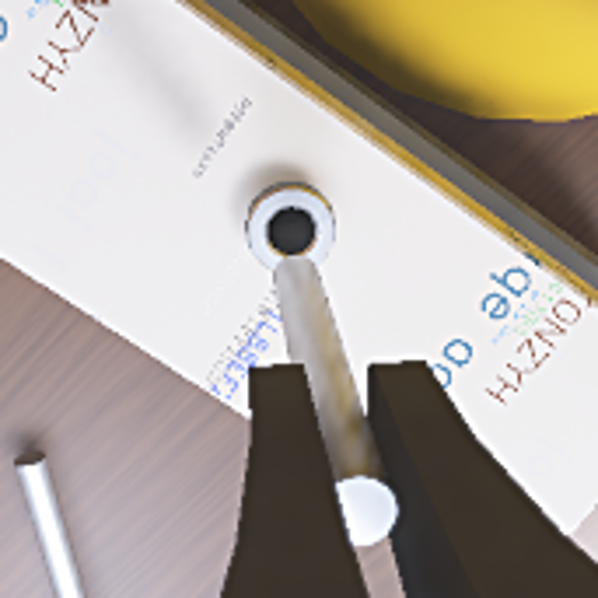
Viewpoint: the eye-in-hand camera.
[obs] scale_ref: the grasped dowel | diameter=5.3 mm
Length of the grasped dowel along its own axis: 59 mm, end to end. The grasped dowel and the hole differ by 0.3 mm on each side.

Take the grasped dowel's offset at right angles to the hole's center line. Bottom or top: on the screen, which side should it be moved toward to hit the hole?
top

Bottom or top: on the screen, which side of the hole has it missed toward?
bottom

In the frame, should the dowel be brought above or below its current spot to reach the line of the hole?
Above
